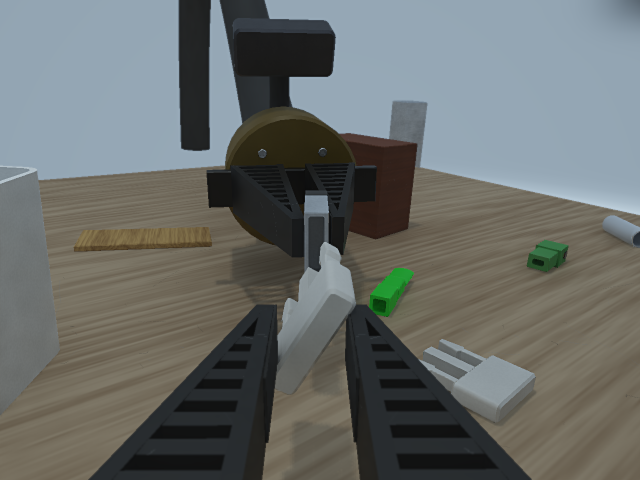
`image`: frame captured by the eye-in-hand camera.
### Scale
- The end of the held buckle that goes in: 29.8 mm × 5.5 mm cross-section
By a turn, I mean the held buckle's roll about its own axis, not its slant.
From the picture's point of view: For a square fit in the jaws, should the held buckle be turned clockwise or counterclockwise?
Counterclockwise
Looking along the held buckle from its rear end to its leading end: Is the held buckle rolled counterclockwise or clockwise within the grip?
Clockwise
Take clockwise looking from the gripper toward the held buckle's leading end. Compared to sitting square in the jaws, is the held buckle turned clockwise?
Yes
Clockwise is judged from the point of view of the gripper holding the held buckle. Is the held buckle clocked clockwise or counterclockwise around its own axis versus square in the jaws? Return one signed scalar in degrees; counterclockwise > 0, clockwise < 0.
-30
